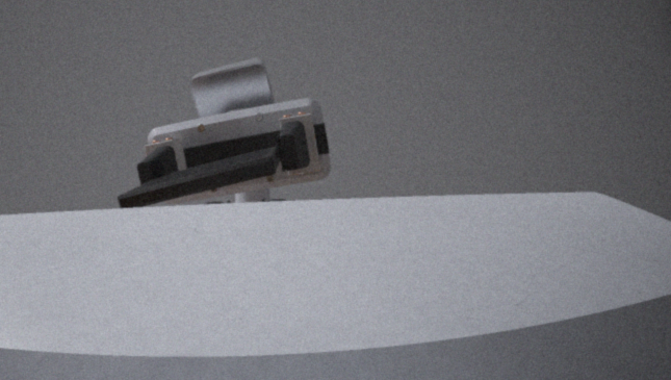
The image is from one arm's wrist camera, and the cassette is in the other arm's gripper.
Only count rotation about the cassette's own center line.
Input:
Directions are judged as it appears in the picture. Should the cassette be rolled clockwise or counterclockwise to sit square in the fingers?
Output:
clockwise
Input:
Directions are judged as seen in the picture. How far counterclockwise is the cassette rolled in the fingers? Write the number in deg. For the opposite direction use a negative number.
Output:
+4.0
